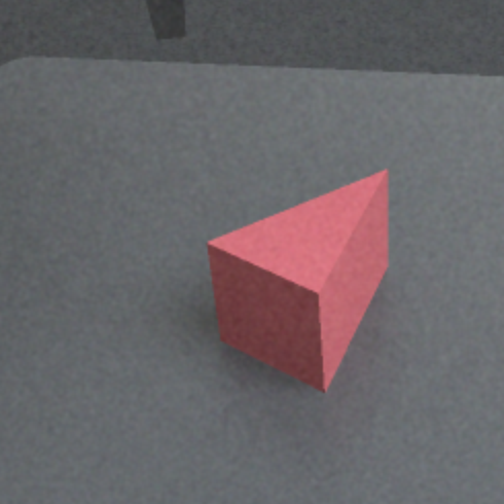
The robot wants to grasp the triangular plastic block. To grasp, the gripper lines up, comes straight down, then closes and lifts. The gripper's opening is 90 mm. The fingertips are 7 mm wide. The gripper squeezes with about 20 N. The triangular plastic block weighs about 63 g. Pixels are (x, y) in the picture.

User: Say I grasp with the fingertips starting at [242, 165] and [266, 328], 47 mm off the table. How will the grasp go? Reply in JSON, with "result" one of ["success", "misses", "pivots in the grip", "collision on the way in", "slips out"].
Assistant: {"result": "misses"}
